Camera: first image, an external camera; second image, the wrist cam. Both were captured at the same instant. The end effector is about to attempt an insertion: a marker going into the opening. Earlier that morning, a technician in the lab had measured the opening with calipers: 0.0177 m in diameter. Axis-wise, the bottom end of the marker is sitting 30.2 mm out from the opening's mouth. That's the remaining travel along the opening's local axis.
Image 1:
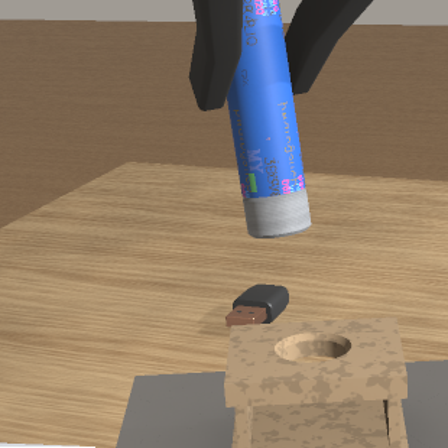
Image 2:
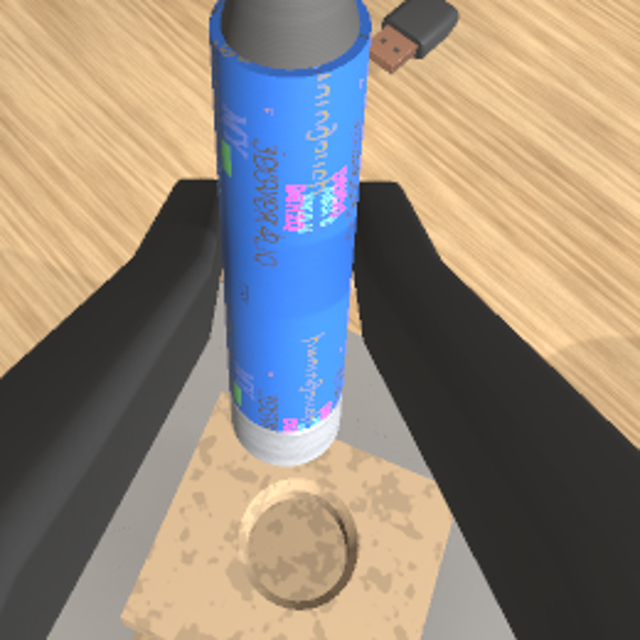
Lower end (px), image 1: (280, 232)
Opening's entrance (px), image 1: (312, 347)
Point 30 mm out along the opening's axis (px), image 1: (306, 241)
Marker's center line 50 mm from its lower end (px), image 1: (251, 44)
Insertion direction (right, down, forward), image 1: [0.06, 0.93, 0.36]
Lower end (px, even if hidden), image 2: (285, 416)
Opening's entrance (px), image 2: (298, 541)
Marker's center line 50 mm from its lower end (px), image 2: (287, 212)
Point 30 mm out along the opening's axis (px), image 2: (308, 488)
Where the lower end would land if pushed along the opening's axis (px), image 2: (278, 476)
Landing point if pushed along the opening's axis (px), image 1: (286, 336)
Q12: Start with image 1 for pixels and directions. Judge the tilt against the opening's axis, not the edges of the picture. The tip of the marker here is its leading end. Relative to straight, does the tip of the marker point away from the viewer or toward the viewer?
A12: toward
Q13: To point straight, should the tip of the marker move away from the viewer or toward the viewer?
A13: away
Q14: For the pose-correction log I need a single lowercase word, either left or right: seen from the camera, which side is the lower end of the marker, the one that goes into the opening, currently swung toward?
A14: right
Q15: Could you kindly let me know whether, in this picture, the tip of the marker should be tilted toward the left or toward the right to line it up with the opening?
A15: The tip should be tilted toward the left.
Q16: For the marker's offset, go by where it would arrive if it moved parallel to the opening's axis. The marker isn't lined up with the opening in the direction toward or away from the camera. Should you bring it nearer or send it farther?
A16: Nearer
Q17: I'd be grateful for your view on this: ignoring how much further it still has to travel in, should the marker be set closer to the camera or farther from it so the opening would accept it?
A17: closer
